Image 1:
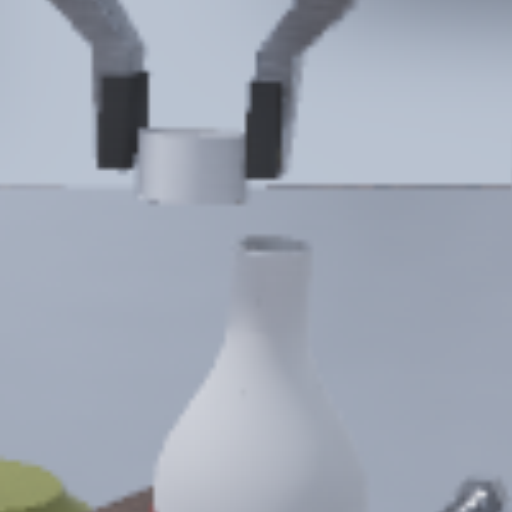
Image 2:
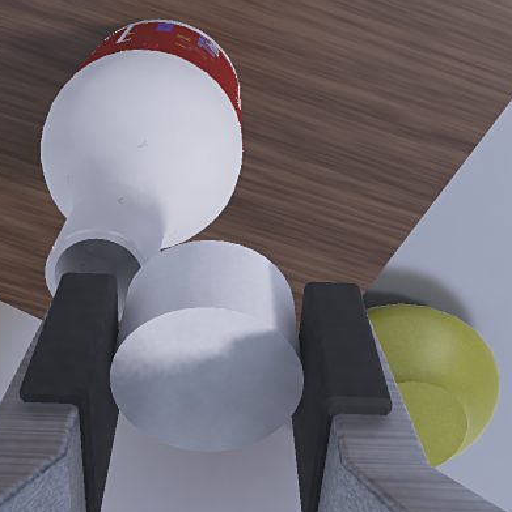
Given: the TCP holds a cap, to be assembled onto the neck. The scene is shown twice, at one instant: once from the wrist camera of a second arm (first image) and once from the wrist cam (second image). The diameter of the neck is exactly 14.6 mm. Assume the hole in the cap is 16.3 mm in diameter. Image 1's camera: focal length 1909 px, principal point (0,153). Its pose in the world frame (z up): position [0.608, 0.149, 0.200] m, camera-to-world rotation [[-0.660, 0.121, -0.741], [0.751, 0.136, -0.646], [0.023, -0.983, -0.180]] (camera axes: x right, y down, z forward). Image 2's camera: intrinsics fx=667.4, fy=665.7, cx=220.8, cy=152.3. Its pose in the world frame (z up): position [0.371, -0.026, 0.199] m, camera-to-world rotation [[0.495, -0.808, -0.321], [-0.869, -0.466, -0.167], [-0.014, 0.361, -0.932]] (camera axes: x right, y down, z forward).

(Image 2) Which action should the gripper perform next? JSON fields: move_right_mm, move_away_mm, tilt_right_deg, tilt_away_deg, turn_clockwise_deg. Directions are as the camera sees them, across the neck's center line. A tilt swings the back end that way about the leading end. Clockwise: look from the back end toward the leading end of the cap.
{"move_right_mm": -14.6, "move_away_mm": 3.5, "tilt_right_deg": -1, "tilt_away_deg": -5, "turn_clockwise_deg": 0}
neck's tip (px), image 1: (272,244)
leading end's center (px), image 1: (191,198)
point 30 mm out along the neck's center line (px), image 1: (280,80)
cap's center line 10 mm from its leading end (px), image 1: (193,144)
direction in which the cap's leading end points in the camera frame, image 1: [-0.04, 0.99, 0.09]
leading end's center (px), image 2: (209,309)
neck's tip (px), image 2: (99,278)
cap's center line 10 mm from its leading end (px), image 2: (207,368)
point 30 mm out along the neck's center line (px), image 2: (38,454)
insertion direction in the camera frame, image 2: [0.01, -0.36, 0.93]
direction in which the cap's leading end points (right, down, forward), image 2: [0.01, -0.44, 0.90]
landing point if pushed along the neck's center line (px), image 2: (211,276)
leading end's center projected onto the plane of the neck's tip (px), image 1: (189,239)
